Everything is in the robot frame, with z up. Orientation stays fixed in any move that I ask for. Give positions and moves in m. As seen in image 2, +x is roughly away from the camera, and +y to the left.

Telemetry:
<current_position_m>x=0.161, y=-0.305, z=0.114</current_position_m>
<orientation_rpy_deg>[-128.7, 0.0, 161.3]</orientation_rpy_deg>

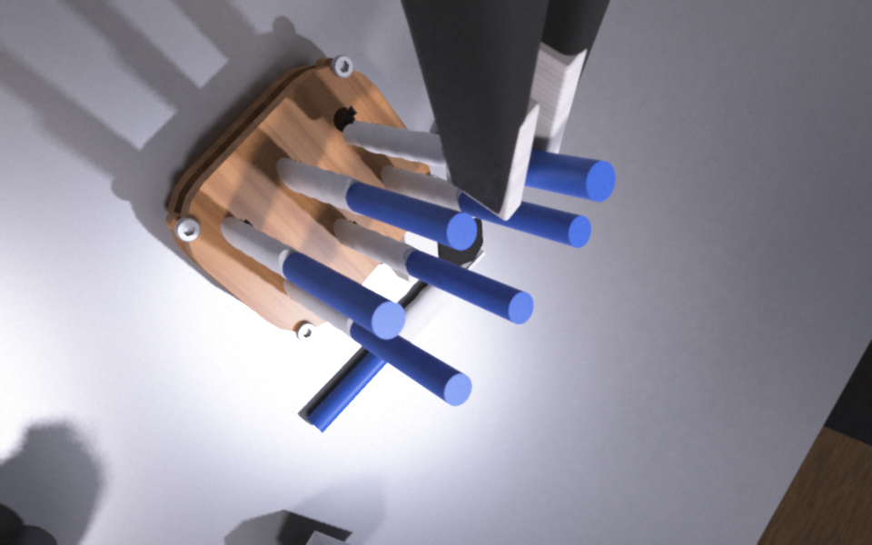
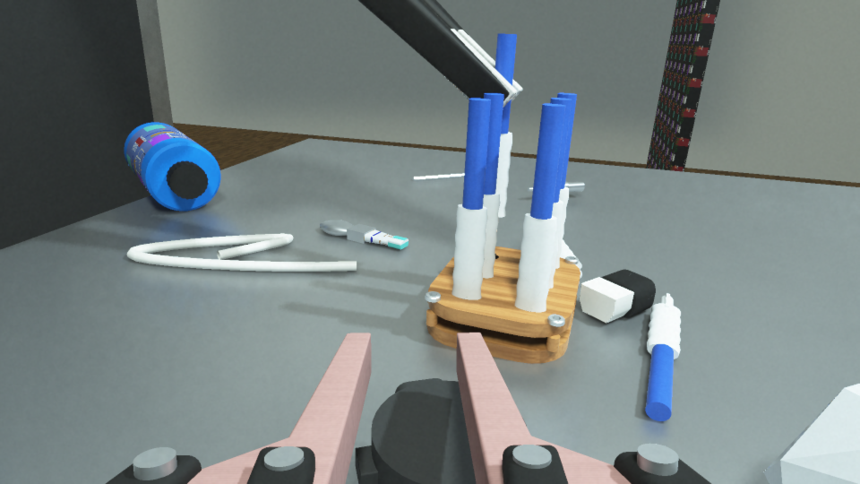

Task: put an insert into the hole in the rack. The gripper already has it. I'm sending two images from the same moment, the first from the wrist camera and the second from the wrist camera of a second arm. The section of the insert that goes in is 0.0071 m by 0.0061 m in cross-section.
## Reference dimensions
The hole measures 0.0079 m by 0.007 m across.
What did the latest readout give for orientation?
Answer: [-128.7, 0.0, 161.3]
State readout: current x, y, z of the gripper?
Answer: x=0.161, y=-0.305, z=0.114
